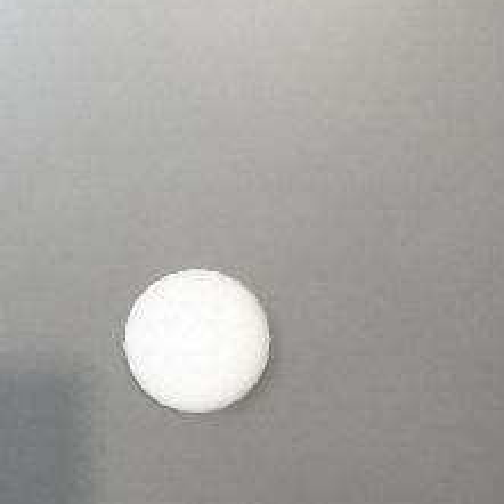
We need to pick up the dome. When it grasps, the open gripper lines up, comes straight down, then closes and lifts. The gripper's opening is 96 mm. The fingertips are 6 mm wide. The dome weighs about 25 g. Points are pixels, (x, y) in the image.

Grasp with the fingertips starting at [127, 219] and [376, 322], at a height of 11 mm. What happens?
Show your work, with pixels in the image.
Way in: clear.
Between the pads: nothing. They close 6 mm to the side of it.
Answer: The fingers miss it, and close on air.
